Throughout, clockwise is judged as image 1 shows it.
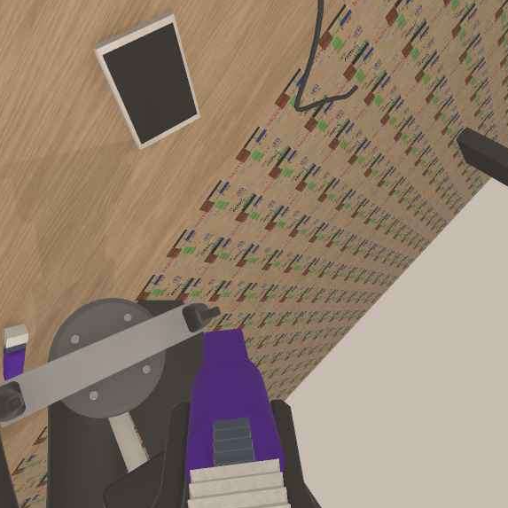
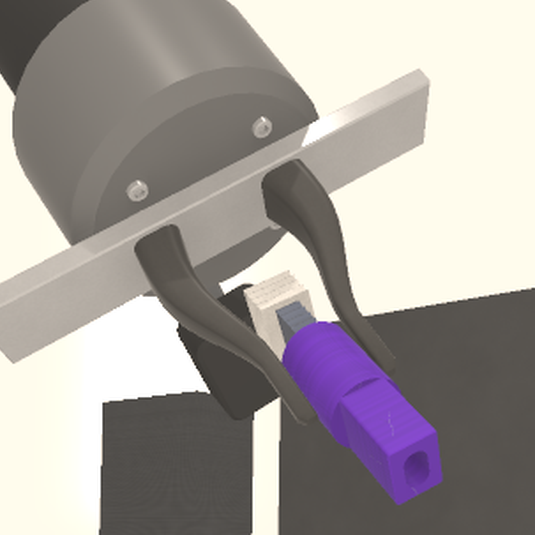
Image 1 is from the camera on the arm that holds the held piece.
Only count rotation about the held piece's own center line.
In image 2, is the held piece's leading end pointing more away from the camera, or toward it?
Toward

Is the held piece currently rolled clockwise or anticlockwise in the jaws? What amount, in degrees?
Anticlockwise, 5°
